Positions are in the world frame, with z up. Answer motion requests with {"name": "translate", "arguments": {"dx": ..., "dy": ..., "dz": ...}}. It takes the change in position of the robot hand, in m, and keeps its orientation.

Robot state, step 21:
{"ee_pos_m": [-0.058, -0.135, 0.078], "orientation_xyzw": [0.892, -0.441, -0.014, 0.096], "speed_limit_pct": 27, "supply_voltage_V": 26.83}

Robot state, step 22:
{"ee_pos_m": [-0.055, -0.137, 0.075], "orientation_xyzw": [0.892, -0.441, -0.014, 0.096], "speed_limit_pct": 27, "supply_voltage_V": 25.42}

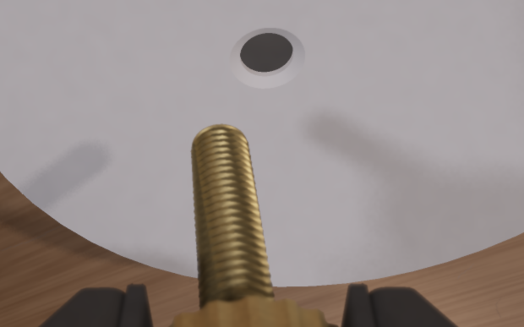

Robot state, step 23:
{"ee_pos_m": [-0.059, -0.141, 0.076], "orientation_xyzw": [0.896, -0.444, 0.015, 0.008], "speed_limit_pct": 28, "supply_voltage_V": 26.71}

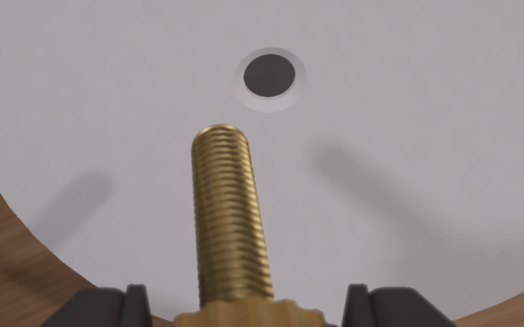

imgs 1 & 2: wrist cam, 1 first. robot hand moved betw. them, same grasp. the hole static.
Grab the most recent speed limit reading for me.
28%
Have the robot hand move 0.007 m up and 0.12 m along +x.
{"name": "translate", "arguments": {"dx": 0.120, "dy": 0.000, "dz": 0.007}}
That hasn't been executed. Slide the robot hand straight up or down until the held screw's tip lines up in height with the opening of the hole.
{"name": "translate", "arguments": {"dx": 0.000, "dy": 0.000, "dz": -0.020}}
